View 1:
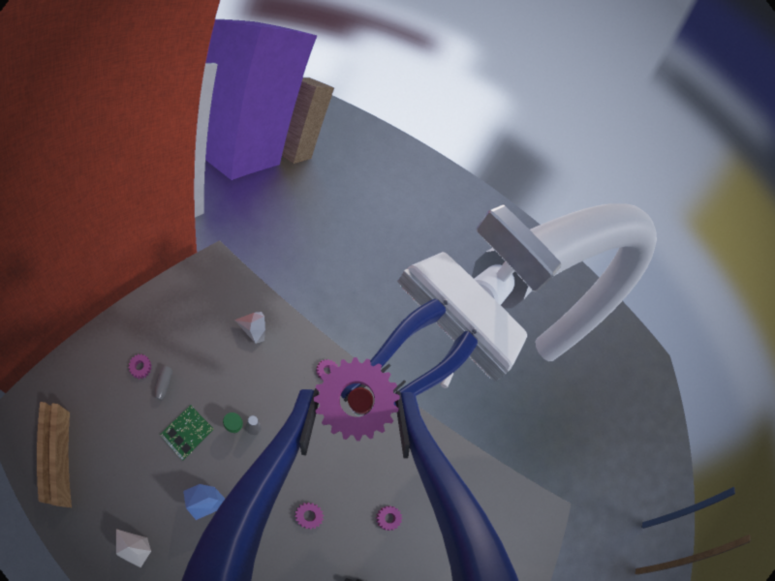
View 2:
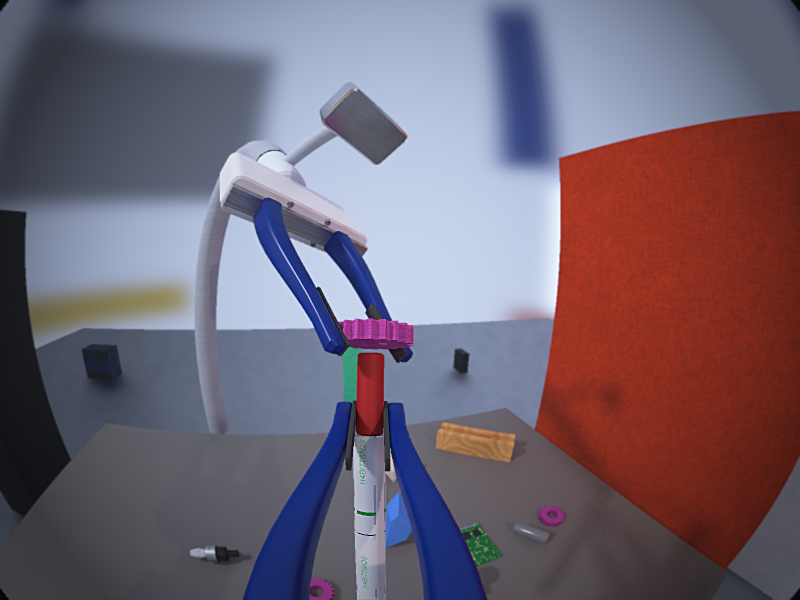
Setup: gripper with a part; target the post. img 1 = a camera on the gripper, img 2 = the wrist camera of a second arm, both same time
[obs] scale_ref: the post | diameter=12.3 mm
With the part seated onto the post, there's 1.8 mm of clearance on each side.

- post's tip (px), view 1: (360, 399)
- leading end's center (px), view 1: (357, 400)
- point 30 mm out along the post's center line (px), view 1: (359, 394)
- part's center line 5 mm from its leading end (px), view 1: (356, 399)
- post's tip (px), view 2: (370, 353)
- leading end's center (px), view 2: (372, 344)
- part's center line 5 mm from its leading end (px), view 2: (373, 334)
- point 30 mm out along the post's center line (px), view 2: (372, 290)
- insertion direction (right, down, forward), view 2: [-0.01, 0.96, -0.28]
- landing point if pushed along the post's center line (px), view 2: (372, 353)
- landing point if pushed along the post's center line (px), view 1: (357, 400)
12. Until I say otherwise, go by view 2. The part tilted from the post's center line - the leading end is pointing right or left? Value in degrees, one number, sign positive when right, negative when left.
0
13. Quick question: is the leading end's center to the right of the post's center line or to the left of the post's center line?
right
